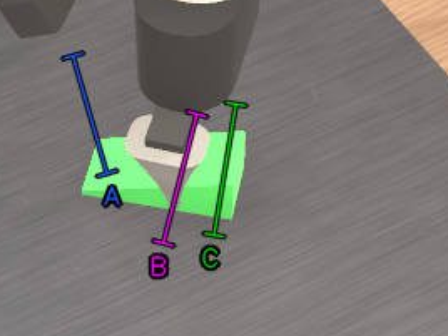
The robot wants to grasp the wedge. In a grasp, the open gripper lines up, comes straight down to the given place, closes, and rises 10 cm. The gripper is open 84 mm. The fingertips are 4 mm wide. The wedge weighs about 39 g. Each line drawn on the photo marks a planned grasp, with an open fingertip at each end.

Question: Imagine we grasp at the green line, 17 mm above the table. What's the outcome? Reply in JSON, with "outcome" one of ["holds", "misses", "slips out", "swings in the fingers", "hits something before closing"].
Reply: {"outcome": "holds"}
